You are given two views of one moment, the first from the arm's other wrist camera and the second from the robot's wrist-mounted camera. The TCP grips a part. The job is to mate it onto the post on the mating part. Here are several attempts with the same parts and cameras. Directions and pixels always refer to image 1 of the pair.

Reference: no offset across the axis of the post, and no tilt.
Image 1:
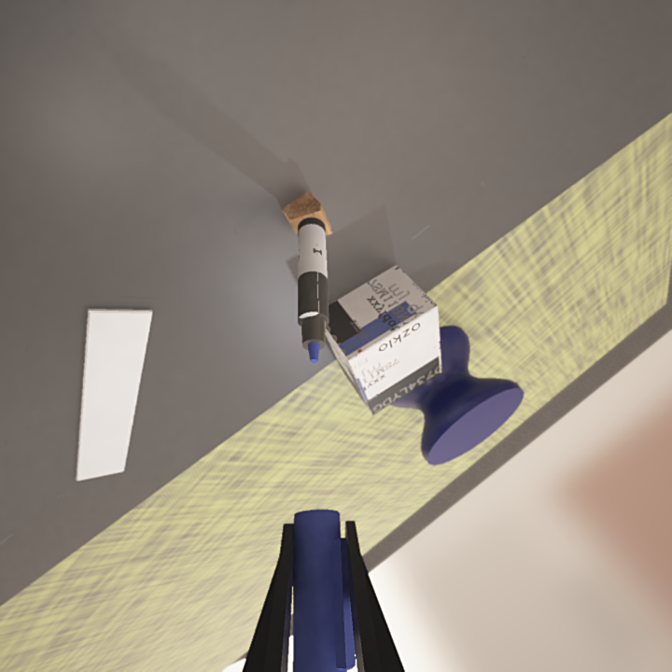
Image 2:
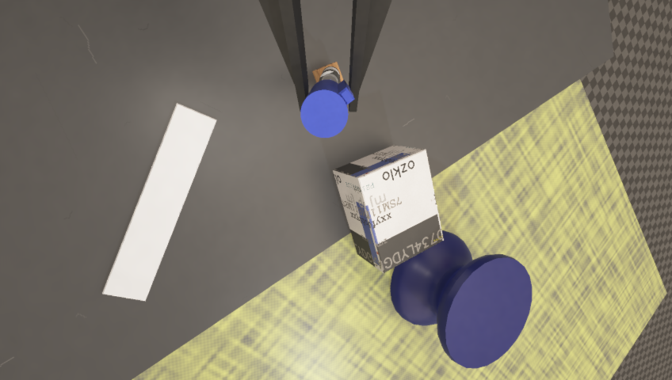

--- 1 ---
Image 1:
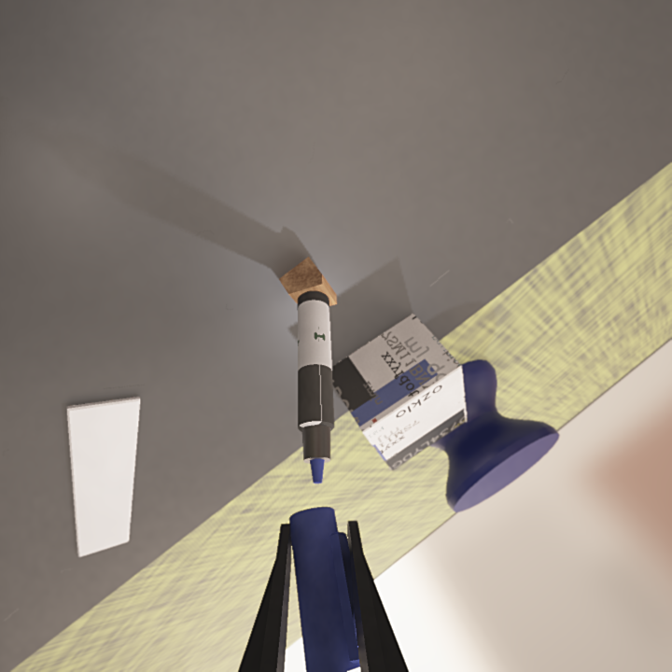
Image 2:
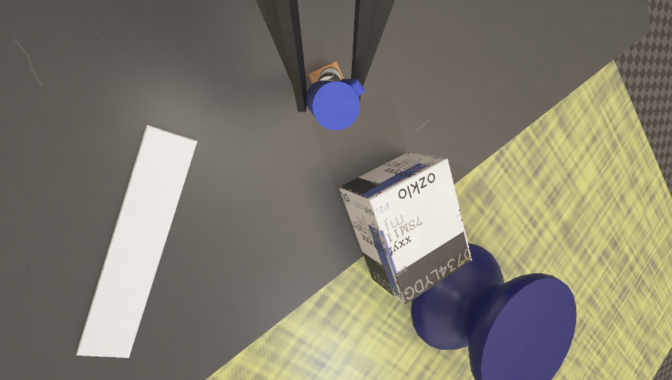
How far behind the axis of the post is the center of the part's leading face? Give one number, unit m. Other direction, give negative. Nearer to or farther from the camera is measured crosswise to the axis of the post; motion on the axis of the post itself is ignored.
-0.0001
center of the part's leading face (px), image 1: [311, 513]
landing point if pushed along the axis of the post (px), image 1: [311, 483]
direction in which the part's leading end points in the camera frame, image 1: [-0.18, -0.80, 0.58]
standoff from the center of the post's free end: 0.0074 m

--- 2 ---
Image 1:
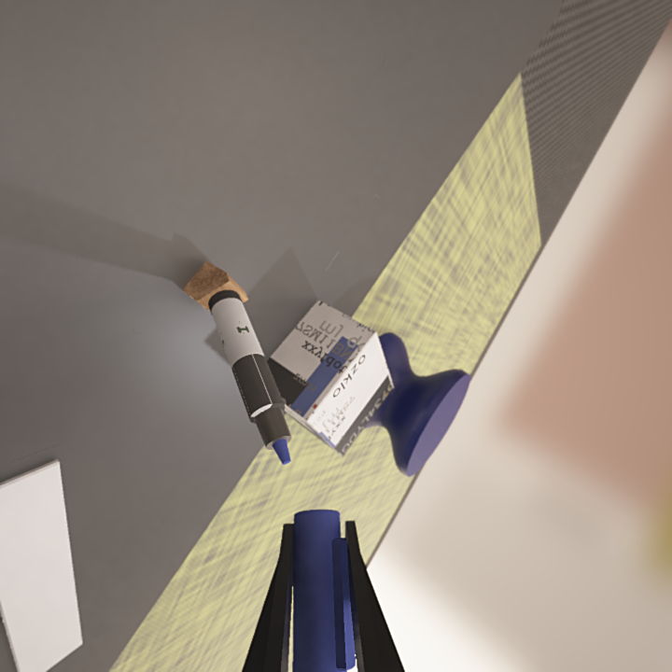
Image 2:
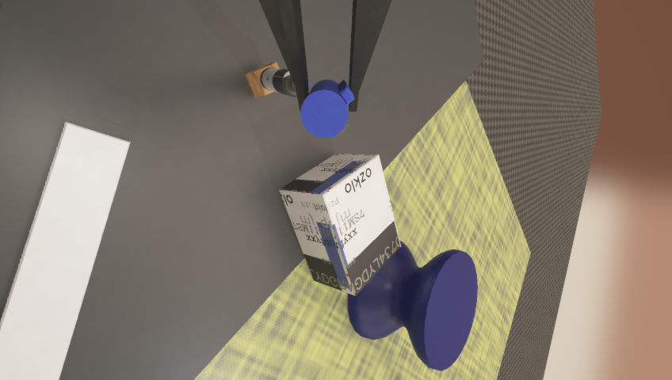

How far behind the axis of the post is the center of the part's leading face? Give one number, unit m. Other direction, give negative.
0.0033
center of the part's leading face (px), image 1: [316, 513]
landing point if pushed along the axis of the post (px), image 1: [296, 462]
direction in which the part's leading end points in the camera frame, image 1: [-0.05, -0.84, 0.53]
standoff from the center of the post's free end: 0.0142 m

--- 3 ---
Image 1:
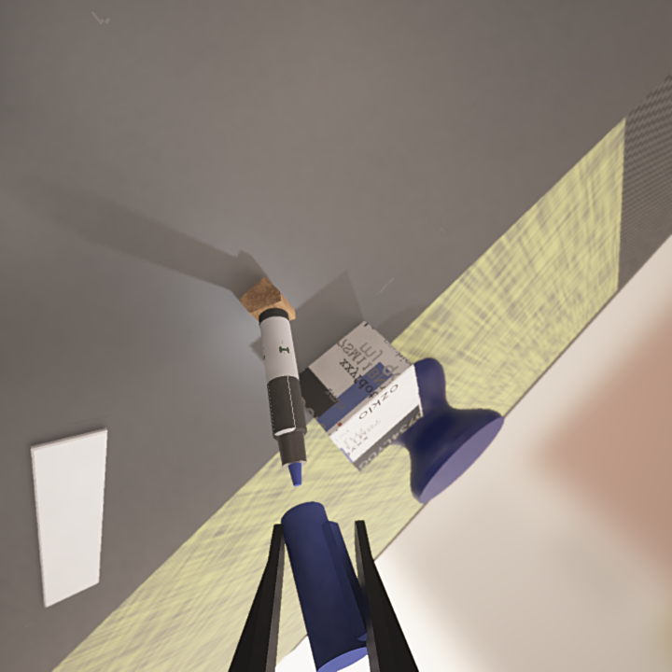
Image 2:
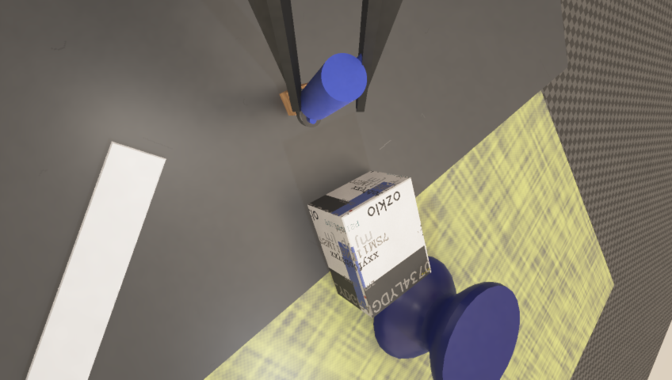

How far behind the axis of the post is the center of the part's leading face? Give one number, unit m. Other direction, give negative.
-0.0078
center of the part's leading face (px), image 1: [302, 514]
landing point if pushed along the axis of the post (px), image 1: [297, 478]
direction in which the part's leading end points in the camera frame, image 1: [-0.33, -0.60, 0.73]
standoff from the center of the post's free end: 0.0091 m
